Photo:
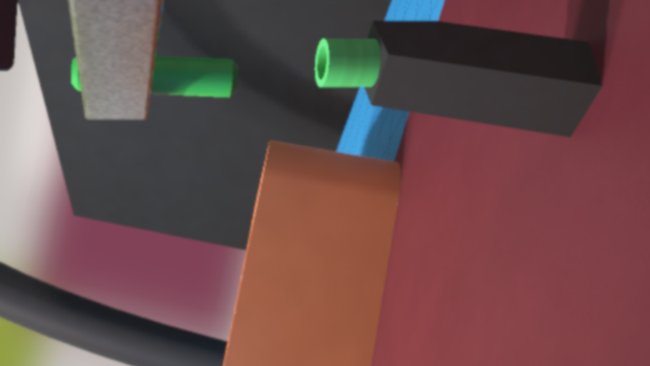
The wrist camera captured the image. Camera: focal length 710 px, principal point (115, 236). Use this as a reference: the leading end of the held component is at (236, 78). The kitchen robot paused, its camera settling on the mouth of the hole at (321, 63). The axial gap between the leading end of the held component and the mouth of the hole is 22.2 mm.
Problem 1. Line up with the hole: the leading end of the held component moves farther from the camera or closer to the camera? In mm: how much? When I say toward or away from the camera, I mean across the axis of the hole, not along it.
Farther, 20.7 mm
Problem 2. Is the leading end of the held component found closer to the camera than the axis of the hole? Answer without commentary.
Yes
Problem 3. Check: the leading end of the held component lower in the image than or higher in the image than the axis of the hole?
Lower
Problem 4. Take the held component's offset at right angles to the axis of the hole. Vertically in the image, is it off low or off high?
Low
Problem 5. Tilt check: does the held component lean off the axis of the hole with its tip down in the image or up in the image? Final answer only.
Down
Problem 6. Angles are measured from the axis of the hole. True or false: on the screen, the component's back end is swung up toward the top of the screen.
True
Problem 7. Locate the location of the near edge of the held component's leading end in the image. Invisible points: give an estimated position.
(238, 78)
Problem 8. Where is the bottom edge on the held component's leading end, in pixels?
(235, 90)
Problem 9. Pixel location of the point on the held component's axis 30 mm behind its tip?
(82, 72)
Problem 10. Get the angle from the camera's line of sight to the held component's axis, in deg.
82°
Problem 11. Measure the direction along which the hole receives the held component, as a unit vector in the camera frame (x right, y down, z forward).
[1.00, 0.00, 0.00]
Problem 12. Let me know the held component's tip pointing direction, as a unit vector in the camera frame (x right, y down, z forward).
[1.00, 0.05, -0.02]
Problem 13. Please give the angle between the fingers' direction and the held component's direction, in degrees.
90°
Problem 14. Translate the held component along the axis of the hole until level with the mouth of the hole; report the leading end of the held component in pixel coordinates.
(350, 78)
